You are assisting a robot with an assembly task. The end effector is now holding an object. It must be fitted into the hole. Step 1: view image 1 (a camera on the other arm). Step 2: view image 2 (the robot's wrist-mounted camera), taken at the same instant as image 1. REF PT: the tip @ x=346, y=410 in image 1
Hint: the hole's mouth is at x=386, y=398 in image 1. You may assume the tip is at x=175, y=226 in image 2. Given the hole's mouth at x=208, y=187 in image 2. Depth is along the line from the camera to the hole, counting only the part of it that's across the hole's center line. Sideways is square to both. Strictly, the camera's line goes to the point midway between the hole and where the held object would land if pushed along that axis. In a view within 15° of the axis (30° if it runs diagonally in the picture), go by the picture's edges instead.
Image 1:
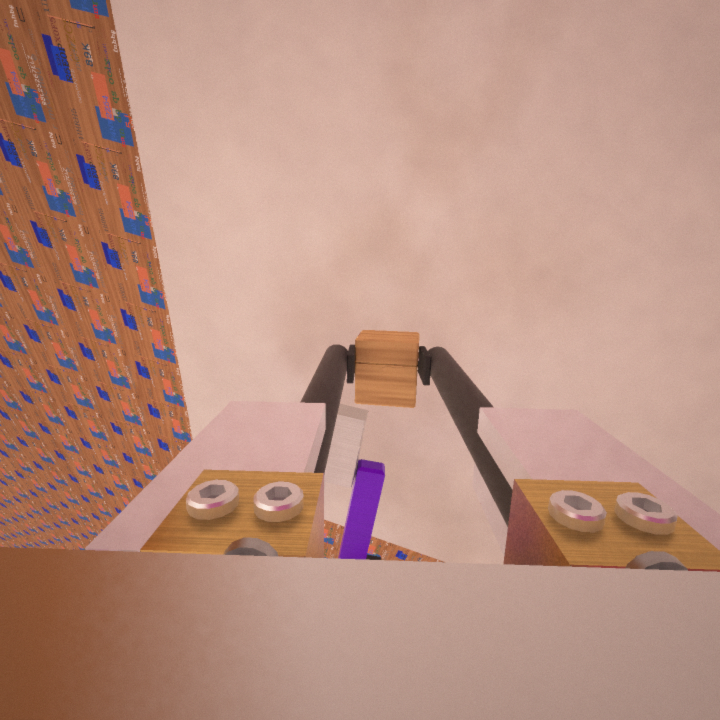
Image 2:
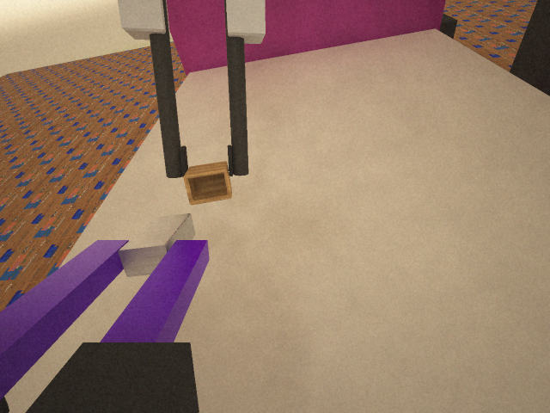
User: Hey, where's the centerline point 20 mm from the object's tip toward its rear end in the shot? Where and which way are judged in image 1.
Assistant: x=339, y=447

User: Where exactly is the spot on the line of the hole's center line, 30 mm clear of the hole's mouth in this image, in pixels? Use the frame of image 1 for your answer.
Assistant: x=384, y=460

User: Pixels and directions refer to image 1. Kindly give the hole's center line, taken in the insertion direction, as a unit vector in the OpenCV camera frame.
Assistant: [0.01, -0.96, -0.28]

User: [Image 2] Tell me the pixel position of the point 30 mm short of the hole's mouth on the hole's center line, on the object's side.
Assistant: x=204, y=204

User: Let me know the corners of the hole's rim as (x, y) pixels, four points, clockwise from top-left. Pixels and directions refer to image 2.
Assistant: x=187, y=179, x=223, y=173, x=228, y=195, x=193, y=201

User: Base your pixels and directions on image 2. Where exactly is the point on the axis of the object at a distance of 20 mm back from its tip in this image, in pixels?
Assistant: x=161, y=243

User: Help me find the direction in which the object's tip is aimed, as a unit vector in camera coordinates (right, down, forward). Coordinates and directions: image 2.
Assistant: [0.00, -0.33, 0.94]

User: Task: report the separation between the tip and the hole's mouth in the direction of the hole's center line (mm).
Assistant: 13.7

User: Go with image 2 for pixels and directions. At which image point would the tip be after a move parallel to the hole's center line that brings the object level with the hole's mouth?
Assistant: x=179, y=217

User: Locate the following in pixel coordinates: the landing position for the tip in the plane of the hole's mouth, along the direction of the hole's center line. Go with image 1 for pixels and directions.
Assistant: x=346, y=383

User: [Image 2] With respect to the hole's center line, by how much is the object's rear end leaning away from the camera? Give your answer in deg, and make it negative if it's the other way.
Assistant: 3.7

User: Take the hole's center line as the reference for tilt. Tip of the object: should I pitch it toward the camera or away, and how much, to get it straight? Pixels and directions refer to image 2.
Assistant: Away, 3.7°

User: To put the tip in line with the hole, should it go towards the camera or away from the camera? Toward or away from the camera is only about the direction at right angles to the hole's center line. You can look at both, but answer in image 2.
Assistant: towards

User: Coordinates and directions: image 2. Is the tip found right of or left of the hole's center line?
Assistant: left

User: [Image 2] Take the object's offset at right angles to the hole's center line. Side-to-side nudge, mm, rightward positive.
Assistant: 10.3 mm

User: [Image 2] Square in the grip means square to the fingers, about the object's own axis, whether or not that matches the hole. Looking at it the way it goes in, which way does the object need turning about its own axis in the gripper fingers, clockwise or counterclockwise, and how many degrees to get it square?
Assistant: 7.1° clockwise

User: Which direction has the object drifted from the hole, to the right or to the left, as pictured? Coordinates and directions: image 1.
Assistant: It has drifted to the left.

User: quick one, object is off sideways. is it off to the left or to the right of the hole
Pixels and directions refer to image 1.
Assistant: to the left
